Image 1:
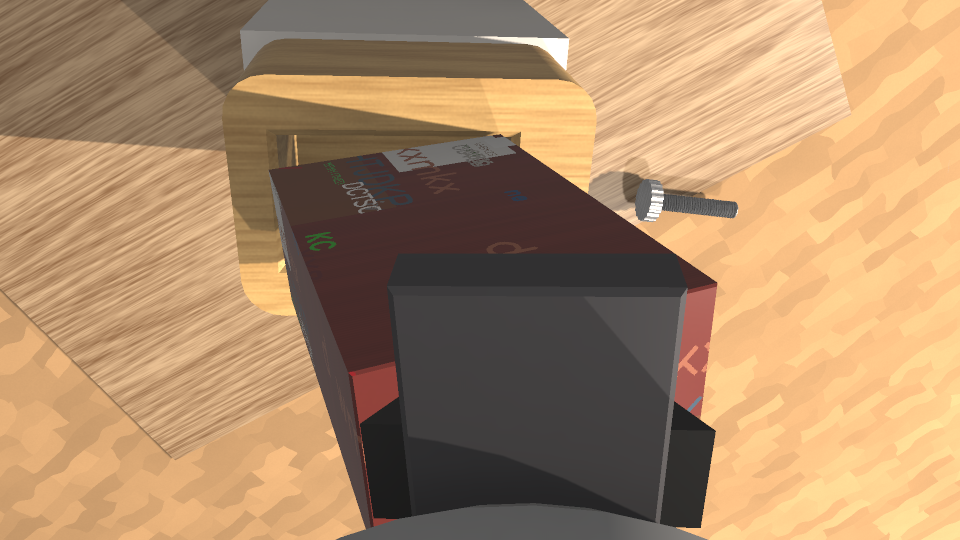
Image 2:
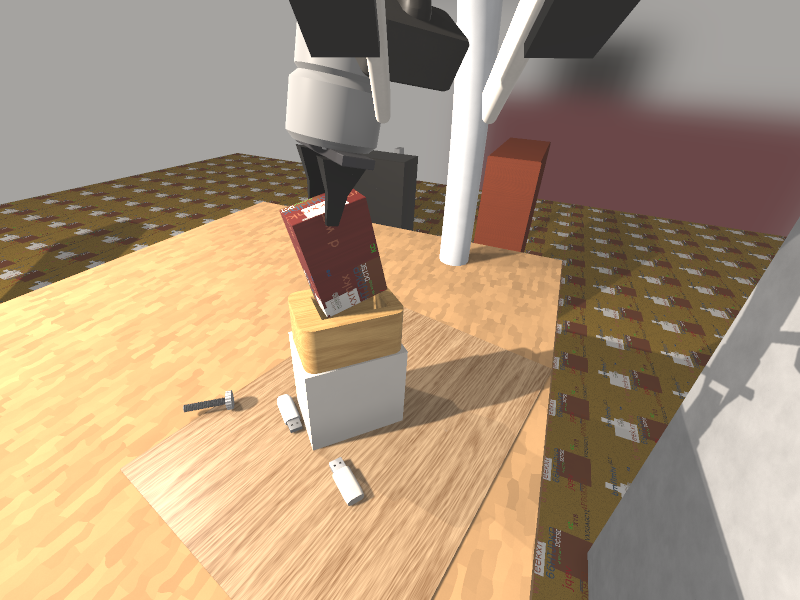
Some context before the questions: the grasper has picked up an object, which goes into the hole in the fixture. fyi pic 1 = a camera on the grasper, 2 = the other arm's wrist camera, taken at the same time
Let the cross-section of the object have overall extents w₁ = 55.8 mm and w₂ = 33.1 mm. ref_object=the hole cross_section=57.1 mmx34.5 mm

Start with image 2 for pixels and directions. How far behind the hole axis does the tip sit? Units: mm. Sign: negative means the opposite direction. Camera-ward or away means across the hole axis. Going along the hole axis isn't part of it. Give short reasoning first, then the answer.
Image 2: tip at (350, 294), hole at (350, 301)
Image 1: tip at (396, 215), hole at (396, 204)
Let g be the gap along the axis, d the offset away from image 2's camera, and s the offset to the right in image 2
s ≈ 0.3 mm
In image 2 it looks 6.2 mm out along the axis: 0.85 g + 0.53 d = 6.2
In image 1 it looks 2.8 mm out along the axis: 0.39 g + 0.87 d - 0.32 s = 2.8
Solving: g = 7.2 mm, d = 0.1 mm
=> +0.1
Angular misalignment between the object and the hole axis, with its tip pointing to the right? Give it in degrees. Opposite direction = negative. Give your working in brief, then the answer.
Tip at (350, 294)
50 mm back along its center line: (334, 244)
If it were straight, that would be at (349, 239)
The difference has a component of 14.4 px to the left
At about 1.29 px/mm, that's 14.4 / 1.29 = 11.2 mm
Its tail end leans asin(11.2 / 50) = 13° that way, so its tip points to the right
=> +13
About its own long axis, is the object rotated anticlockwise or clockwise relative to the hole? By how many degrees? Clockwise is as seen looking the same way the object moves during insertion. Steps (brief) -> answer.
Across its tip, its midline runs from (321, 307) to (378, 280)
Matched to the hole, that would run from (320, 306) to (379, 282)
So it's rolled about 5° anticlockwise
=> anticlockwise, 5 degrees
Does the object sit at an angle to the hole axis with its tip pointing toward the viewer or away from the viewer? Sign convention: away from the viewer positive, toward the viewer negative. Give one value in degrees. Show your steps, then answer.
Tip at (350, 294)
50 mm back along its center line: (334, 244)
If it were straight, that would be at (349, 239)
The difference has a component of 2.7 px toward the viewer
At about 0.51 px/mm, that's 2.7 / 0.51 = 5.3 mm
Its tail end leans asin(5.3 / 50) = 6° that way, so its tip points away from the viewer
=> +6
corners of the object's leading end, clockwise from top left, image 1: (270, 170), (498, 135), (501, 253), (292, 296)
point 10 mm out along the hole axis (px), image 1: (397, 220)
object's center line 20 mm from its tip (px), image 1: (420, 247)
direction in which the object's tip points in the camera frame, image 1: [-0.36, -0.41, 0.84]
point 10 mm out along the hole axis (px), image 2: (350, 291)
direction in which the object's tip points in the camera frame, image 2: [0.16, 0.76, 0.63]
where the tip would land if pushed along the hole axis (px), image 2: (350, 301)
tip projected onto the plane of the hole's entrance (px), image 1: (395, 204)
